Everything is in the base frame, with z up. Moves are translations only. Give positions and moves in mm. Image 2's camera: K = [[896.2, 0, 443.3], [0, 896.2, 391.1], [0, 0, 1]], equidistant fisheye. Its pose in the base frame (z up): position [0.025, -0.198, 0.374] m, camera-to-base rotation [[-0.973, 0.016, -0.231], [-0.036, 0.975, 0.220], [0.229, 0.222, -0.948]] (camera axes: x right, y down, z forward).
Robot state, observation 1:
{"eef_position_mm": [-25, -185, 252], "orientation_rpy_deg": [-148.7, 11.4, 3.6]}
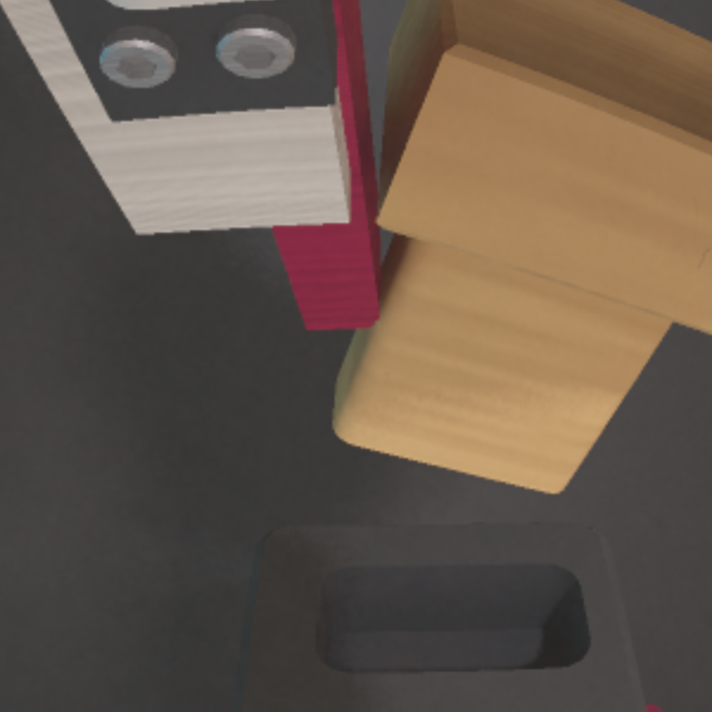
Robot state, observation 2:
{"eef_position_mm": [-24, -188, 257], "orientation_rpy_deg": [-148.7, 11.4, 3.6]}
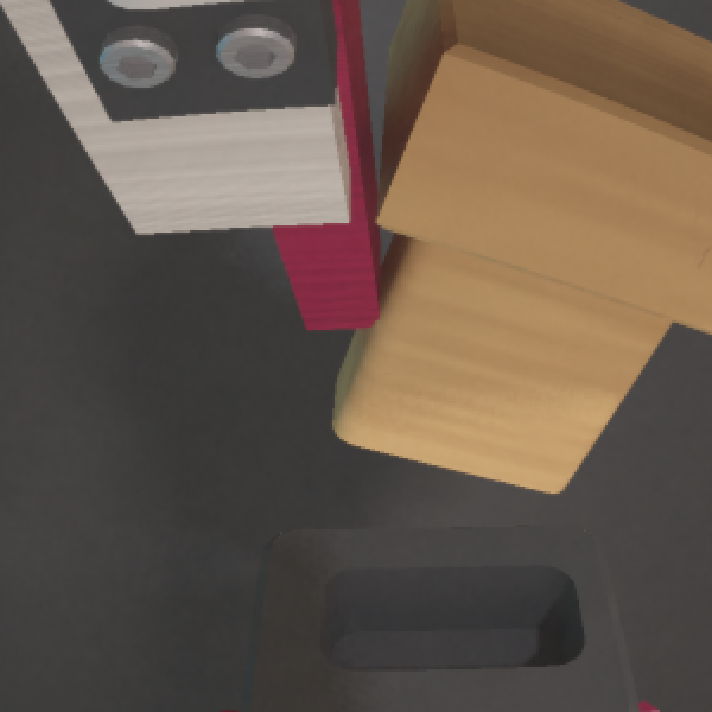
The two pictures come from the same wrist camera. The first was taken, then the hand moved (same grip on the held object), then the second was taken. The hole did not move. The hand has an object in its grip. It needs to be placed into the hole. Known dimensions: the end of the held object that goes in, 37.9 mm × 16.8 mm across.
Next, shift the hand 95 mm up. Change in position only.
[0, 0, 95]
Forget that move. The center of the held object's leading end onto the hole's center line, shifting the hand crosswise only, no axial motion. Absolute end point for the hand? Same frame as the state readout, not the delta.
[-22, -182, 271]
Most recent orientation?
[-148.7, 11.4, 3.6]
